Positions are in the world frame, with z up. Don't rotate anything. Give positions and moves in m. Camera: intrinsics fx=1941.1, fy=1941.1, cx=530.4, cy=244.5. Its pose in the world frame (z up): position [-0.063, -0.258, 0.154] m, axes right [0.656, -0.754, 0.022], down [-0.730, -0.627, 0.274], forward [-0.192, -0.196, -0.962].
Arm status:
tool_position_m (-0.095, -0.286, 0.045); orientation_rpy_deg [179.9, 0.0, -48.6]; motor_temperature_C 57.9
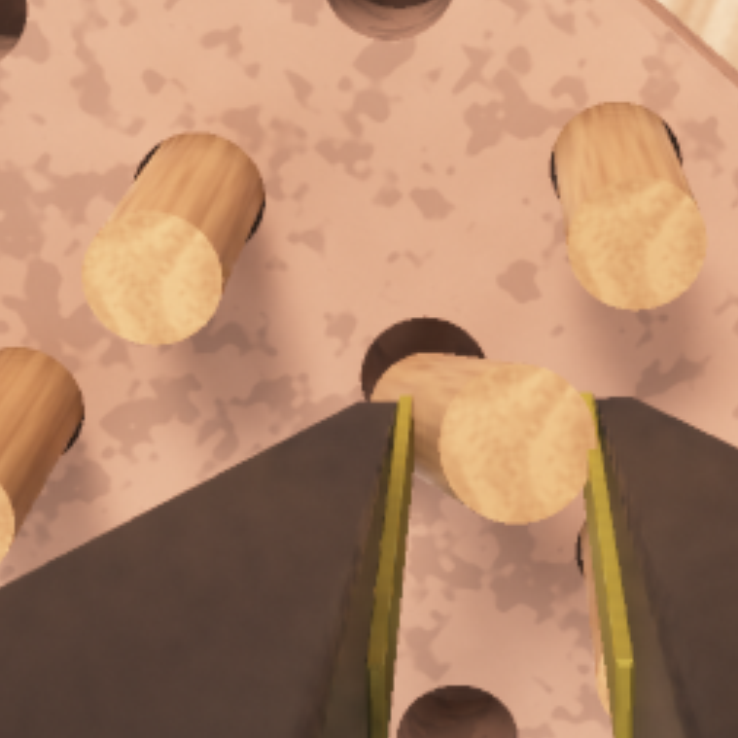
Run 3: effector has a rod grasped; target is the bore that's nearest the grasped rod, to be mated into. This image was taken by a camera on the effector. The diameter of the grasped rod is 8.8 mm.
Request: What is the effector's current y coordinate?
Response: -0.286 m
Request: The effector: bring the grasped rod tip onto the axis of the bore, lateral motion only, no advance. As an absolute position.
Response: (-0.095, -0.285, 0.045)
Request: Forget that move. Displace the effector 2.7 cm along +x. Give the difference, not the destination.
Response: (0.027, 0.000, 0.000)
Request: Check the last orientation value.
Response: [179.9, 0.0, -48.6]
